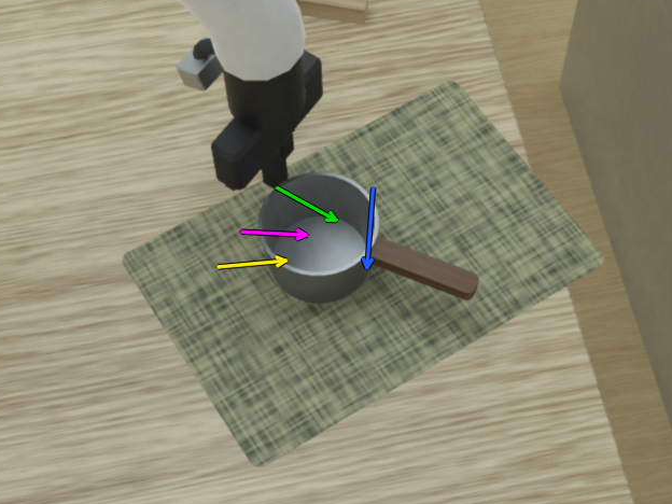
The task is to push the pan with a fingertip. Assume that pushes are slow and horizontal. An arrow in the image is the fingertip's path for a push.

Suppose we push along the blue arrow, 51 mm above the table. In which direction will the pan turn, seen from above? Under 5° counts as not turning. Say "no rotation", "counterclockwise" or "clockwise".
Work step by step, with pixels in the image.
The push goes from (373, 188) to (367, 267).
In the image, it goes mostly down.
The center of mass is at (326, 246). Projected to the push's height, it's at (325, 233).
The push's line passes right of the center of mass.
Pushing down, right of the center of mass, turns it clockwise.
Answer: clockwise
